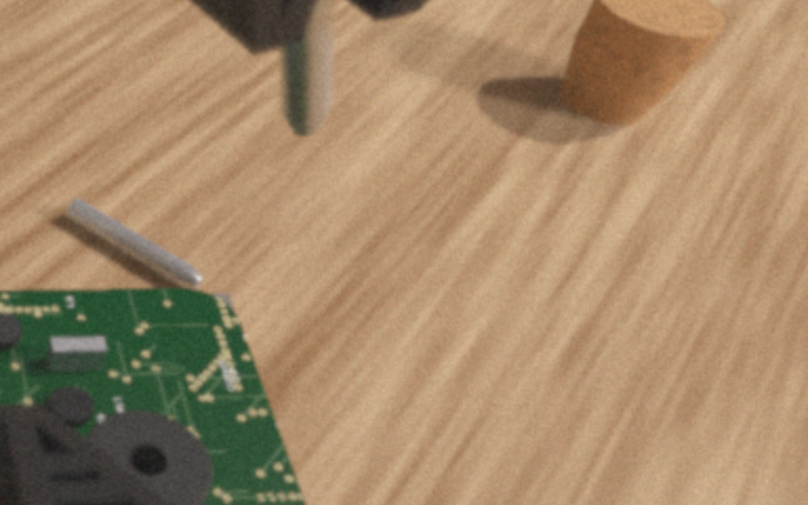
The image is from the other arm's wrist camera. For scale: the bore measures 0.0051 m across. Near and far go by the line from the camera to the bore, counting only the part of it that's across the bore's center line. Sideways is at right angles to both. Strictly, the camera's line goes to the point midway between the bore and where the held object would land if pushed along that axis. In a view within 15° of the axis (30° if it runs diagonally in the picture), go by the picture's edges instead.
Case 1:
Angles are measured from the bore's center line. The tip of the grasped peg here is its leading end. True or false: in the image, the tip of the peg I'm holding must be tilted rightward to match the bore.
False
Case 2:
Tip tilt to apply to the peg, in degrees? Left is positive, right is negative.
+15°
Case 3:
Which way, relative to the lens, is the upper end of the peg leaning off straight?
Toward the lens
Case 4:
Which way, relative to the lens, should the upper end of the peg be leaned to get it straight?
Away from the lens
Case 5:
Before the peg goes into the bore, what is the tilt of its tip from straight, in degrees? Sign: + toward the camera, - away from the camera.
-13°
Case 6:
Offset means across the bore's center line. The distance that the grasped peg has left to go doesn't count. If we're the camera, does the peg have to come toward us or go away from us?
toward us
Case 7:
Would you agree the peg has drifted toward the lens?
No
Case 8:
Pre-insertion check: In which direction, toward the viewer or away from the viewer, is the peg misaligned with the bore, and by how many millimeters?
Away from the viewer, 5.9 mm
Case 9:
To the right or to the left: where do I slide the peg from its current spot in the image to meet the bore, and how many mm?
To the left, 3.7 mm
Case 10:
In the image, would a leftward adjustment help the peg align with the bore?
Yes
